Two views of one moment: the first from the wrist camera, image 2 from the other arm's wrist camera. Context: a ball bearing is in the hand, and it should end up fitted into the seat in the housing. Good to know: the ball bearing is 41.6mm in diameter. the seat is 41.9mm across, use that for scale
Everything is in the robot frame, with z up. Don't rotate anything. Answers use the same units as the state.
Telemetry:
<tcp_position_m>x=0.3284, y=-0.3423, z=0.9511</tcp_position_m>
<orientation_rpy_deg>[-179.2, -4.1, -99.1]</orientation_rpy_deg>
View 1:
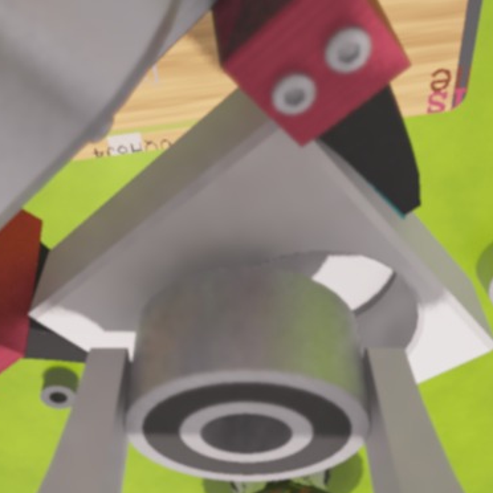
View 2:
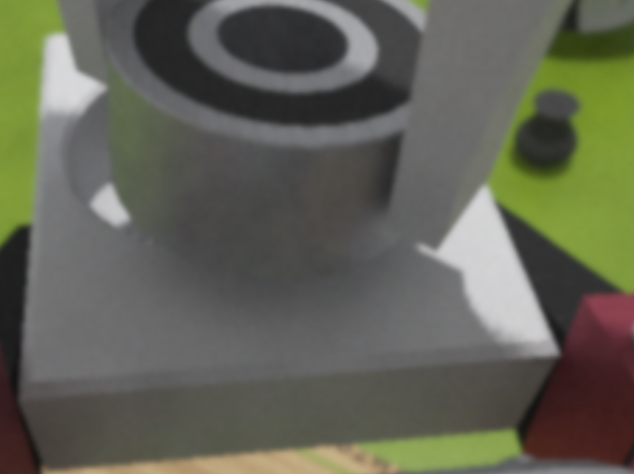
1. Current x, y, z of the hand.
x=0.3284, y=-0.3423, z=0.9511
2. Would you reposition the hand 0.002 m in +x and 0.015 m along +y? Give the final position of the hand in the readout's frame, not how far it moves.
x=0.3304, y=-0.3273, z=0.9511
